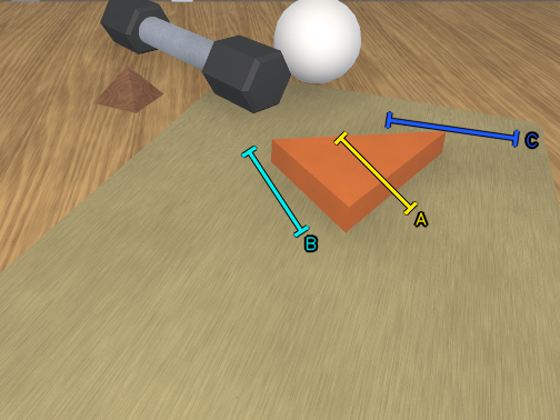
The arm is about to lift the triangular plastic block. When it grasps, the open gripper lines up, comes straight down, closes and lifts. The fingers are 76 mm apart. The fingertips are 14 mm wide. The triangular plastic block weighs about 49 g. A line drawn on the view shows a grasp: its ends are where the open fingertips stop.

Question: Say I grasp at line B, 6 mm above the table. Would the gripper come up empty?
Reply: Yes.
